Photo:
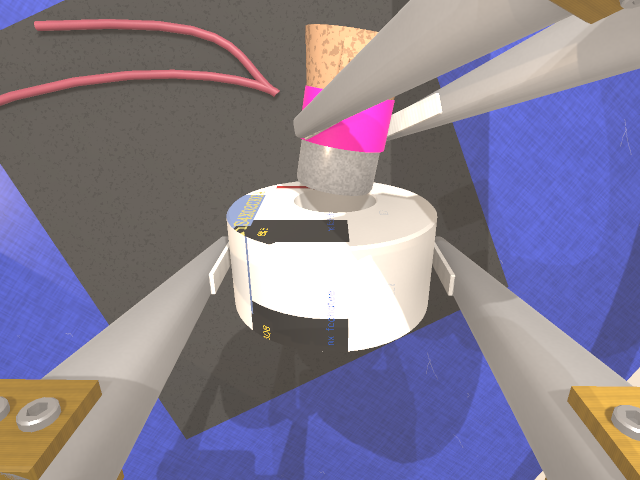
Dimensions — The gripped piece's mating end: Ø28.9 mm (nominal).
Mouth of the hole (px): (334, 198)
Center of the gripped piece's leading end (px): (333, 184)
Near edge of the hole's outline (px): (334, 212)
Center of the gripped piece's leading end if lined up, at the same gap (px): (334, 192)
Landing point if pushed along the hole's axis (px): (333, 191)
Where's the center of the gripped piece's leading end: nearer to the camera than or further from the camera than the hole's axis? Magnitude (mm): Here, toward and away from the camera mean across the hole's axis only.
9.6 mm further
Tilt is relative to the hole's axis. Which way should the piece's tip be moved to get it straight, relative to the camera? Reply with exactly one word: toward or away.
away
